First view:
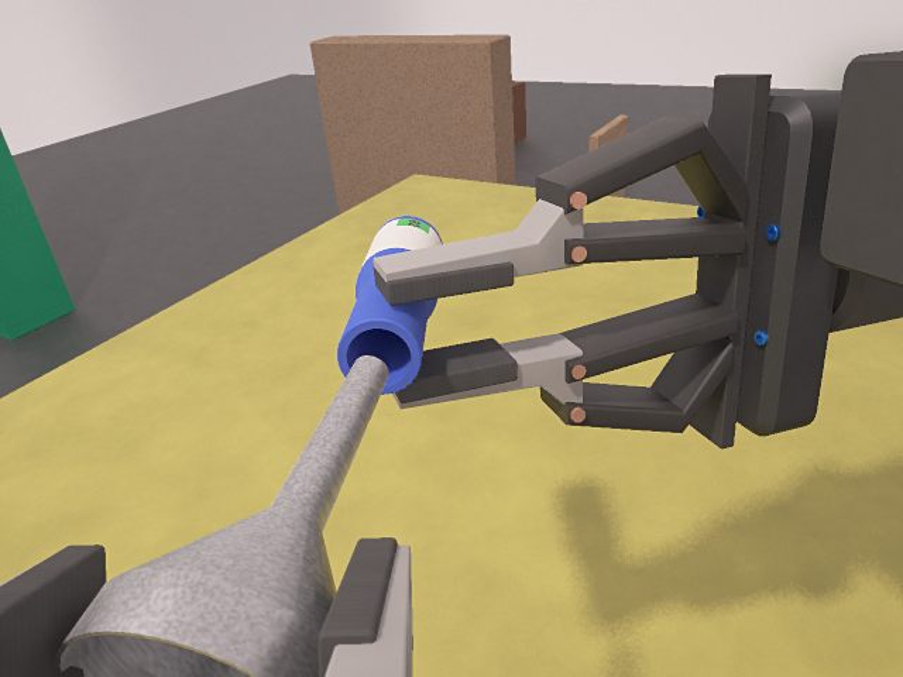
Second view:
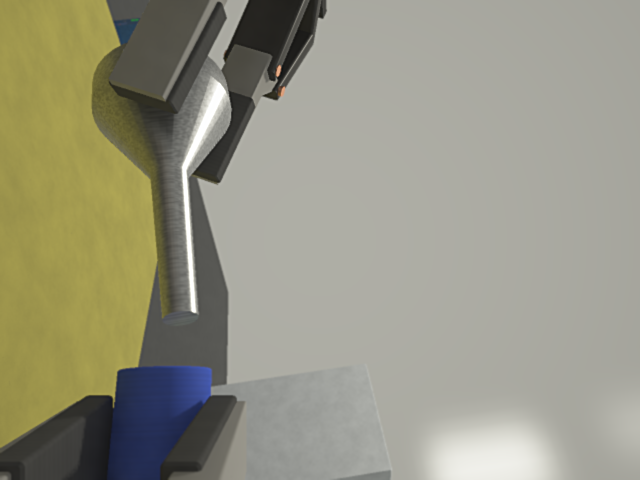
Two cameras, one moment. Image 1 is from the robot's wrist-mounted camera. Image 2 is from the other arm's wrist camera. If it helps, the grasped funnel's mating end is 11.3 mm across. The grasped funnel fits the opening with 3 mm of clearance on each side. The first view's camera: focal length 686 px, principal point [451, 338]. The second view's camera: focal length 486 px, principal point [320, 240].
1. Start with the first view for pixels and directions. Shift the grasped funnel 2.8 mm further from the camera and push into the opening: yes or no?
No. Tilt the grasped funnel's rear end 7.6 degrees to the right and 14.2 degrees nearer to the camera, pivoting on its tip. Then make that move, and push it straight in.
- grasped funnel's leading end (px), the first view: [371, 370]
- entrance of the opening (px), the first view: [379, 358]
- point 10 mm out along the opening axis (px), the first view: [374, 375]
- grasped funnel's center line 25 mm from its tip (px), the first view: [336, 440]
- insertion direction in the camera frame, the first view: [0.02, -0.42, 0.91]
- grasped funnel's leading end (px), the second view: [180, 318]
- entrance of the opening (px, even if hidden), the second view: [165, 369]
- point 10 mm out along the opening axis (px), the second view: [168, 329]
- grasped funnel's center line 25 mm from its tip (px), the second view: [174, 238]
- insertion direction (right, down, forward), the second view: [0.04, 0.95, -0.32]
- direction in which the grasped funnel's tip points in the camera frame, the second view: [0.22, 0.83, -0.51]
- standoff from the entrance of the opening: 12.8 mm
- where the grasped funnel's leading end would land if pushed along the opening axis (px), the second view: [177, 369]
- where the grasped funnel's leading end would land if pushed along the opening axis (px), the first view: [377, 348]

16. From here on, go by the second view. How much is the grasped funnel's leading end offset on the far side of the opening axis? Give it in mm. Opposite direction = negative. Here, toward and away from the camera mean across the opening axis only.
-0.9

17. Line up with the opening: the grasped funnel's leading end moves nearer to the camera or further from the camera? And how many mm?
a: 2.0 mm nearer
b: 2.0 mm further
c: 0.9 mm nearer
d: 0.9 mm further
d
